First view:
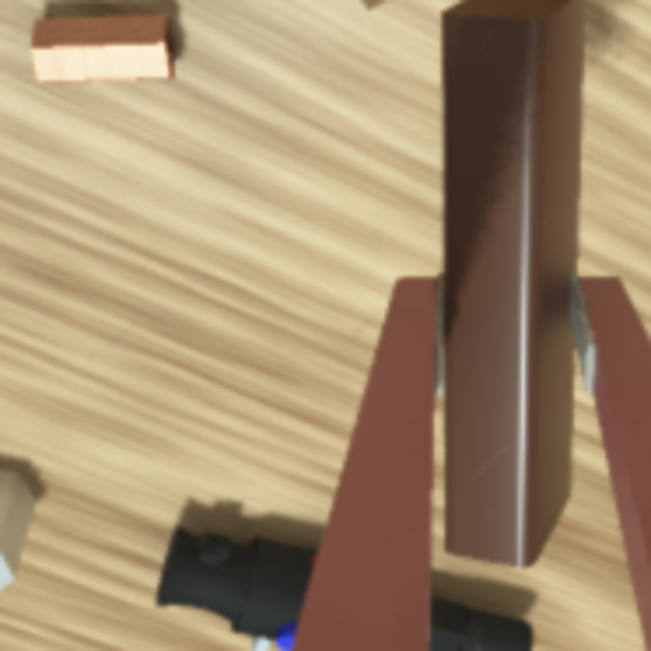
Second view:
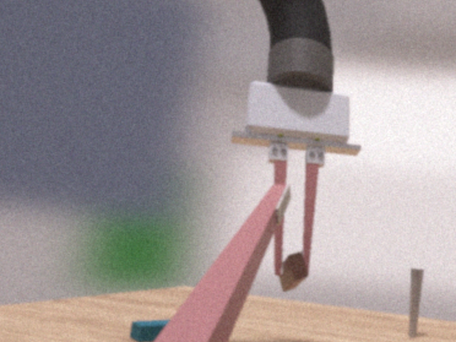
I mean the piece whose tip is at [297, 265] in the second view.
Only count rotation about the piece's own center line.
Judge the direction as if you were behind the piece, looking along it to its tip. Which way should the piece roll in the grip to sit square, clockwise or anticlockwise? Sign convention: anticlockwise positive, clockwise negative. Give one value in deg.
+19.2
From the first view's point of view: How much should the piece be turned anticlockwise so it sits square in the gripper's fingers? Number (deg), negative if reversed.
+19.2
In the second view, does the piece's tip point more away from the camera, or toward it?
Toward
